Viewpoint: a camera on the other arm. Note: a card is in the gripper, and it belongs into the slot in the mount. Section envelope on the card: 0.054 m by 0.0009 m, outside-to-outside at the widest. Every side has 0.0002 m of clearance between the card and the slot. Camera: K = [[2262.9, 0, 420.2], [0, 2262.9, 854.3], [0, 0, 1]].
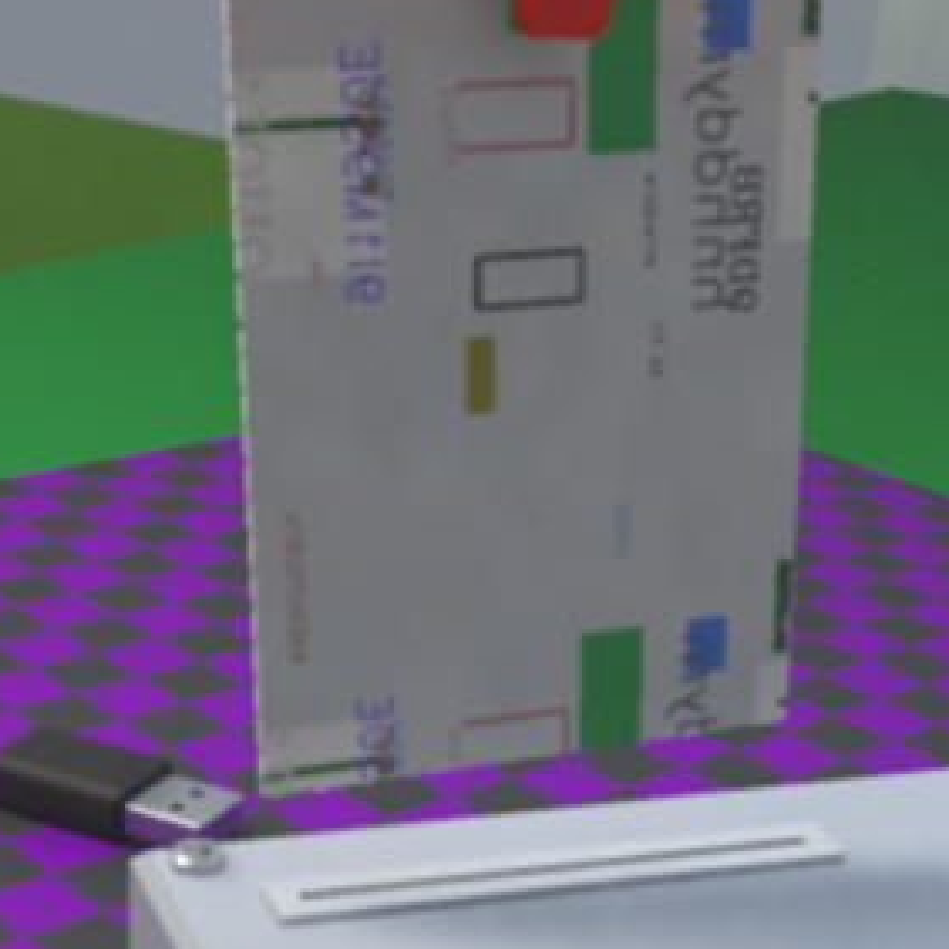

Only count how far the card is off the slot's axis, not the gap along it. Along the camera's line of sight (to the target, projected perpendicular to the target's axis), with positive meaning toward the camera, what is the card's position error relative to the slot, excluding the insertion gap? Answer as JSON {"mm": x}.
{"mm": 1.5}
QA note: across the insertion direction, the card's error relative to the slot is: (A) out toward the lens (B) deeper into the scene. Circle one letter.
A
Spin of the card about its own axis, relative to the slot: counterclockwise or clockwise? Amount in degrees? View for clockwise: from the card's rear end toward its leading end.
0°
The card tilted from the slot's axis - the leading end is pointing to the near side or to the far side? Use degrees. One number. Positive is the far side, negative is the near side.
-3
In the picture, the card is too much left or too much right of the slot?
Too much left
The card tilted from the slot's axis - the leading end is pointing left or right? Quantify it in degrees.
5° right
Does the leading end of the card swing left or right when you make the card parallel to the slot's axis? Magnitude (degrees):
5° left
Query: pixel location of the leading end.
[533, 756]
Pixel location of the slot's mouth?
[563, 867]
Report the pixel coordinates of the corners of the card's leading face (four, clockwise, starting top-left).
[275, 792], [769, 719], [773, 722], [278, 796]
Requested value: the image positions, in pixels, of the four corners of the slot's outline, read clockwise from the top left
[306, 891], [794, 837], [801, 843], [311, 898]
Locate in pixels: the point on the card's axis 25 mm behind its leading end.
[534, 500]
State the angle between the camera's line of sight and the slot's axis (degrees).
63
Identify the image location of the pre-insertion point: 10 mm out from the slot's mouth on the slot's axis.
[573, 775]
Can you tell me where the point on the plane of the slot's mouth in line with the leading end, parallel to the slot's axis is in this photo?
[521, 869]
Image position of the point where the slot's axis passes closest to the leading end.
[575, 754]
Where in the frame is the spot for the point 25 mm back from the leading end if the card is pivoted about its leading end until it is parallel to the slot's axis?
[557, 506]
